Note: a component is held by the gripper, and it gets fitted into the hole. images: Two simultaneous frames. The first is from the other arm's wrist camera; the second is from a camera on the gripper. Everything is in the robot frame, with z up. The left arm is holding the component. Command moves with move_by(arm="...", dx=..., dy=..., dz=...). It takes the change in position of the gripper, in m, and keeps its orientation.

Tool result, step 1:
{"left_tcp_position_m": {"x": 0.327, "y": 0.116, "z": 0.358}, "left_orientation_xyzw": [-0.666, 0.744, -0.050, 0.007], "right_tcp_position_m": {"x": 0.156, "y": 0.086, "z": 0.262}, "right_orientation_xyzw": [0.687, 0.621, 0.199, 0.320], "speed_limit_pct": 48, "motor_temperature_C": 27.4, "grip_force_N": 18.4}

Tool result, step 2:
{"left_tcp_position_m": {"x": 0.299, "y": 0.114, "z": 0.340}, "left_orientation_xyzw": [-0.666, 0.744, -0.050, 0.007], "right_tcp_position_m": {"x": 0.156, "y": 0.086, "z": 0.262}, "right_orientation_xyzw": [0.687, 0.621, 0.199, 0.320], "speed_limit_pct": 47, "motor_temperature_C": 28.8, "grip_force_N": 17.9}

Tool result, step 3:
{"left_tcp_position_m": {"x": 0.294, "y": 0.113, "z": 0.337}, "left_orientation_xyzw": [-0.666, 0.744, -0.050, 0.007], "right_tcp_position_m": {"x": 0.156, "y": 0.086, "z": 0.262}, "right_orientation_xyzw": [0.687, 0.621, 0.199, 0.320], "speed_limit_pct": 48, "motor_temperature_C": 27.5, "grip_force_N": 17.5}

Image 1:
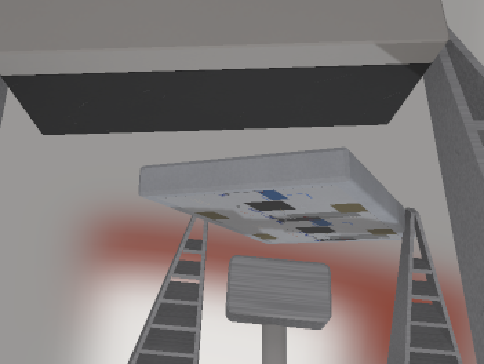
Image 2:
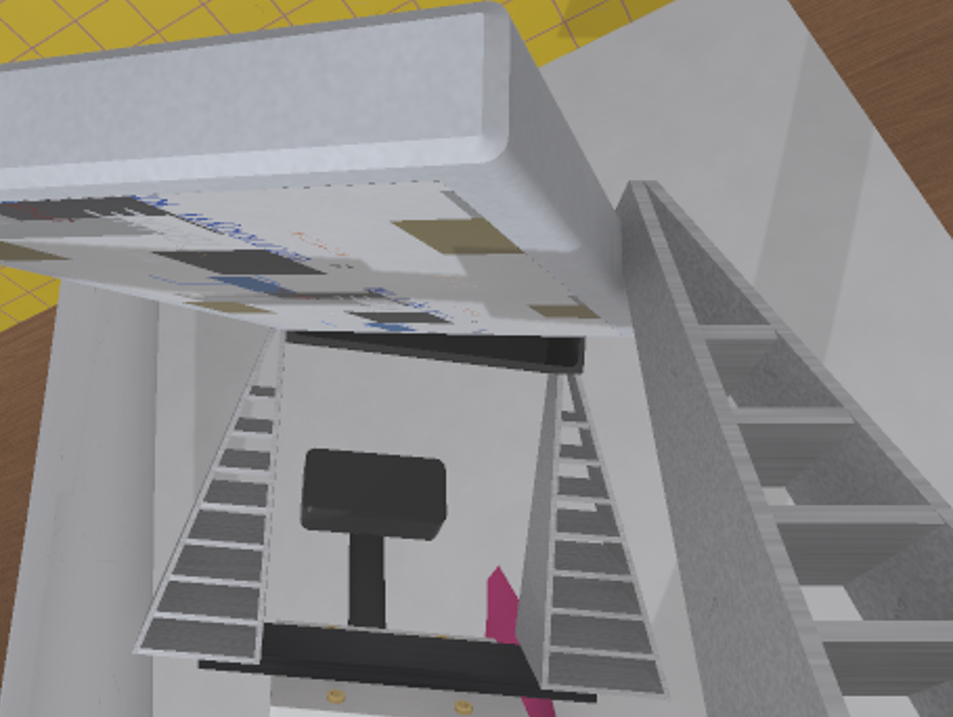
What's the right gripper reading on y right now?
0.086
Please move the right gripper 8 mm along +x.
move_by(arm="right", dx=0.008, dy=0.000, dz=0.000)
